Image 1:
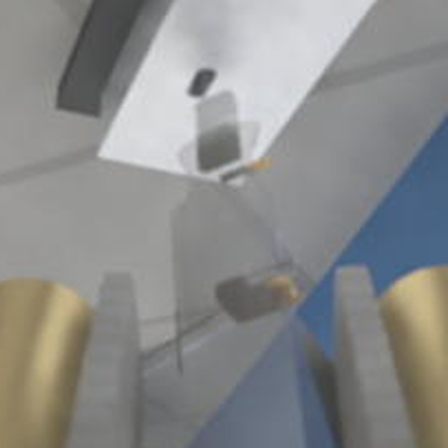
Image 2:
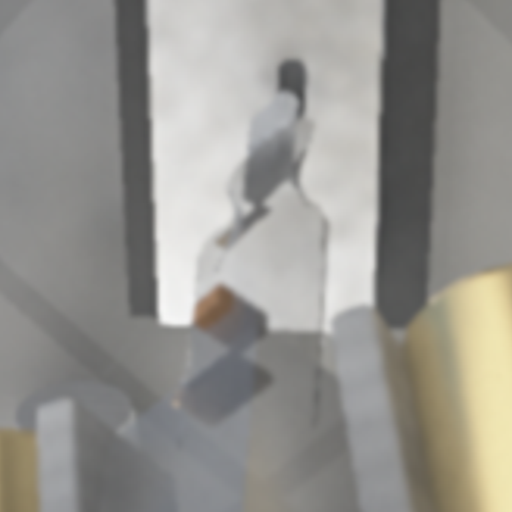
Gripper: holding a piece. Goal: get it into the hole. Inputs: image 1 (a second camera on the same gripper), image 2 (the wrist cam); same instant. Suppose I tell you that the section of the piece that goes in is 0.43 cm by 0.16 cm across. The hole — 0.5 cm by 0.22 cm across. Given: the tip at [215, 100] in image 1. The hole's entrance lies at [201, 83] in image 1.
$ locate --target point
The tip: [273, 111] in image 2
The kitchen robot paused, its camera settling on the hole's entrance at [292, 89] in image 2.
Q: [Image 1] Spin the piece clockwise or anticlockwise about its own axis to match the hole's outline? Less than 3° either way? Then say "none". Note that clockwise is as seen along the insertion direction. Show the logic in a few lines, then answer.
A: Across its tip, its midline runs from [195, 108] to [234, 92]
Matched to the hole, that would run from [207, 116] to [222, 84]
So it's rolled about 43° clockwise
Final answer: anticlockwise
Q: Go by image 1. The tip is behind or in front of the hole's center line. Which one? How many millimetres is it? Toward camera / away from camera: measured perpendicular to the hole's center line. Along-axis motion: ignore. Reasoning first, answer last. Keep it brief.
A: Image 1: tip at [215, 100], hole at [201, 83]
Image 2: tip at [273, 111], hole at [292, 89]
Let g be the gap along the axis, d the offset away from image 1's camera, and s the offset to the right in image 1
s ≈ 1.4 mm
In image 1 it looks 1.8 mm out along the axis: 0.77 g + 0.64 d - 0.01 s = 1.8
In image 2 it looks 1.9 mm out along the axis: 0.34 g - 0.77 d + 0.54 s = 1.9
Solving: g = 2.6 mm, d = -0.3 mm
Final answer: in front, 0.3 mm
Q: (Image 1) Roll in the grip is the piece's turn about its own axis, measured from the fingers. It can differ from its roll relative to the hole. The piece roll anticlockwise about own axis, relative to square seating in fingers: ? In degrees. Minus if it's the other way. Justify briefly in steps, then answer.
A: Across its tip, its midline runs from [195, 108] to [234, 92]
Square in the fingers, that would run from [193, 102] to [236, 99]
So it's rolled about 25° anticlockwise
Final answer: 25
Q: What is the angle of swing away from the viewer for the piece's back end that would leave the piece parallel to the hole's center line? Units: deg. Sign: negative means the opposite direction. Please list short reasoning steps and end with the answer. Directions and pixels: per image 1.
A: If it were straight, the piece would be seen about 51° from end-on
It's seen about 38° from end-on
Its back end leans 51 - 38 = 13° toward the viewer, so its tip points away from the viewer
Final answer: 13
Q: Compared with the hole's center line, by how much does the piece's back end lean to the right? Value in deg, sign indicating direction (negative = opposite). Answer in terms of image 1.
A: 2
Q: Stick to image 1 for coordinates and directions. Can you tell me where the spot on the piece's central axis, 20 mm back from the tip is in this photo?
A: [225, 247]
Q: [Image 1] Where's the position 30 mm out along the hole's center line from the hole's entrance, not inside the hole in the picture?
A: [203, 356]
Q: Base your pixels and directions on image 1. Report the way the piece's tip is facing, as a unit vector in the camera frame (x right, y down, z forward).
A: [-0.06, -0.65, 0.76]
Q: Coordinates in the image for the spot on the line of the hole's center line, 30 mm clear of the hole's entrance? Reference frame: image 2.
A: [244, 271]
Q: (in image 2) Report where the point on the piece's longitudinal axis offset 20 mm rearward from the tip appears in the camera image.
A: [259, 288]
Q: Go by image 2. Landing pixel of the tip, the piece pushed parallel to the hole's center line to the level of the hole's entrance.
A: [277, 99]
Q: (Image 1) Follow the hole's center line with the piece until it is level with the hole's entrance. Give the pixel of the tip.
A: [214, 81]
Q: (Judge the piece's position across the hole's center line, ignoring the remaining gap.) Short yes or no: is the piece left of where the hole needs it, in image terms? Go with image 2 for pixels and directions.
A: Yes
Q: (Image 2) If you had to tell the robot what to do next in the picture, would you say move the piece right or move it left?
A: I'd say move it right.
